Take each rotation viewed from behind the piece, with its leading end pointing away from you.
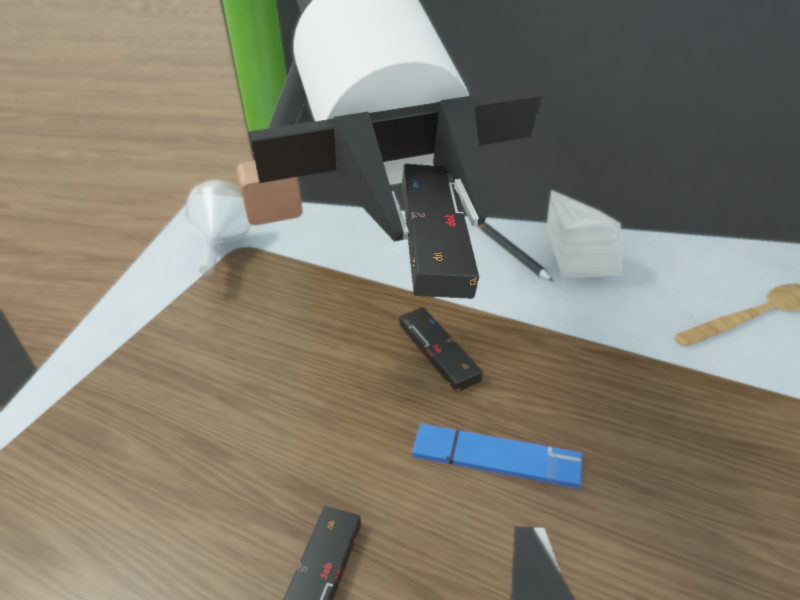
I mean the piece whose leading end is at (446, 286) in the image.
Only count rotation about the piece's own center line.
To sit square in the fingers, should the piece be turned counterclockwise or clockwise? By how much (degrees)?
clockwise, 8°
